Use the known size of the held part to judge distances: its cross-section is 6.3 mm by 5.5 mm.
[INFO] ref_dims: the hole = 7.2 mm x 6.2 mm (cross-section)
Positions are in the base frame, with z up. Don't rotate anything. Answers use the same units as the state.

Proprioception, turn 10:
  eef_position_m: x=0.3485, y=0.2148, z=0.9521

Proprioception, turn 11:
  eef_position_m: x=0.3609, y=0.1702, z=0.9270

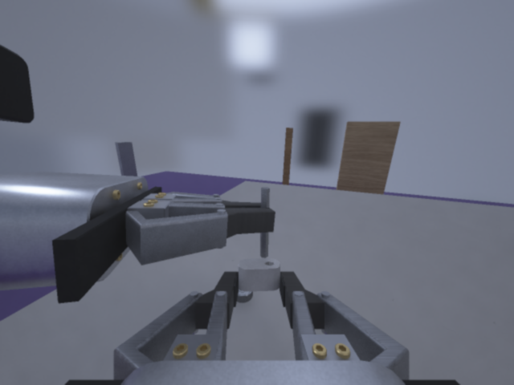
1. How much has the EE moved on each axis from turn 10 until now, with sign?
x=0.0124, y=-0.0446, z=-0.0251

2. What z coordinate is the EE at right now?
0.9270 m
